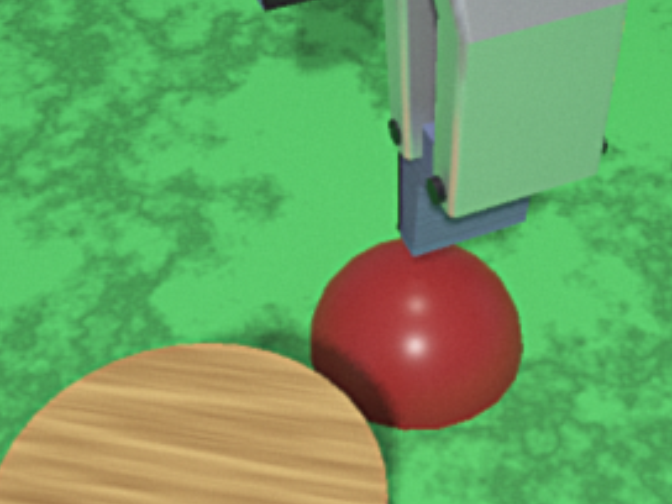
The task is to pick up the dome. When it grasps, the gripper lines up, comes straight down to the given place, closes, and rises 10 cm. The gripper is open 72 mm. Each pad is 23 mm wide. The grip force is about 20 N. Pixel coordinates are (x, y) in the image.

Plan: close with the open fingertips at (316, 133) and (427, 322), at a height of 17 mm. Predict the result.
A finger hits the dome on the way in.
